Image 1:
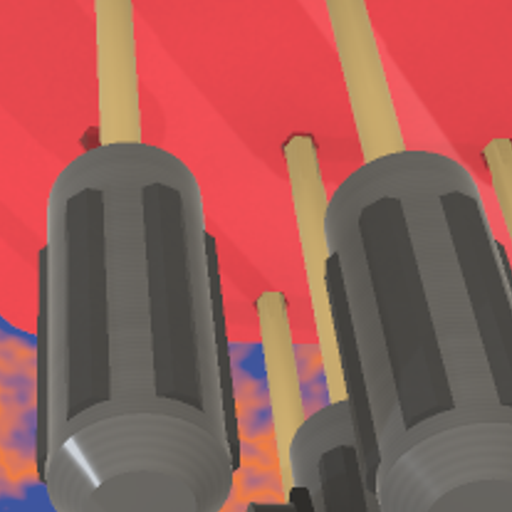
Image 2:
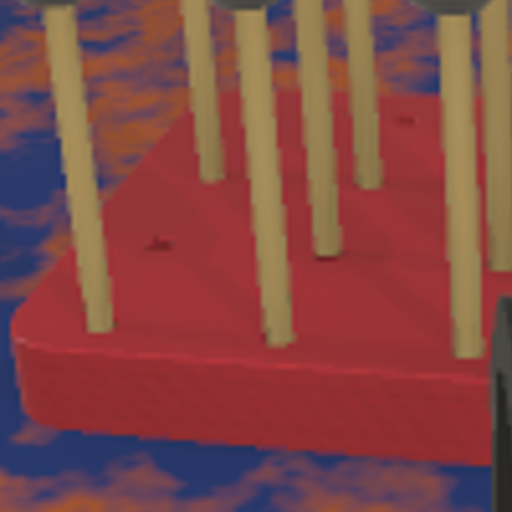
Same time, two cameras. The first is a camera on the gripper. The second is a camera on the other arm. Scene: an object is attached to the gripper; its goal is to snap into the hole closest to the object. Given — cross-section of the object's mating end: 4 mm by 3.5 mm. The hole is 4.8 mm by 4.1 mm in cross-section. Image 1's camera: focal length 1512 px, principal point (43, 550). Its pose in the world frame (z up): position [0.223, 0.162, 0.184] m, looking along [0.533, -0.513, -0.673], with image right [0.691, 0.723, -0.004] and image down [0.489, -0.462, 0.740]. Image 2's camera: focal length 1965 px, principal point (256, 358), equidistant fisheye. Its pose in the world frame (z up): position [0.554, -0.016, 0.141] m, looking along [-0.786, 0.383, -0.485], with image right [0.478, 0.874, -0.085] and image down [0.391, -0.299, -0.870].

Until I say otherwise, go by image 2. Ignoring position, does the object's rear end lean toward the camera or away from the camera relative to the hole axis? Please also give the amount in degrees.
0 deg
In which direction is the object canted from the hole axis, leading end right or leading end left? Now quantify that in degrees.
0 deg
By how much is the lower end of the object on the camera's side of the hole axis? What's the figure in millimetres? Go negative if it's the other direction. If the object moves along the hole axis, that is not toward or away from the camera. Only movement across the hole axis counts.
-0.2
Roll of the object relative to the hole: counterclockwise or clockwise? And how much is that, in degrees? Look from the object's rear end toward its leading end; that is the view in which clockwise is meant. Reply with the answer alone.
0 deg
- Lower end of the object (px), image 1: (299, 147)
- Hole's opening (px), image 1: (299, 147)
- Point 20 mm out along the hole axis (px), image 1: (317, 240)
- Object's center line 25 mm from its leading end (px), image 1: (322, 265)
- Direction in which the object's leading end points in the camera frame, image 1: [0.00, -0.74, 0.67]
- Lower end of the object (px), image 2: (327, 252)
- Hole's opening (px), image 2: (327, 253)
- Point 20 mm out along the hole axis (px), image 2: (318, 128)
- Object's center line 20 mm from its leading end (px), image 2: (318, 127)
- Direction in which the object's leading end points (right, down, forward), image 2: [0.08, 0.87, 0.49]
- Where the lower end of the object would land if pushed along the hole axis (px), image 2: (328, 253)
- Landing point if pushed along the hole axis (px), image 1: (299, 146)
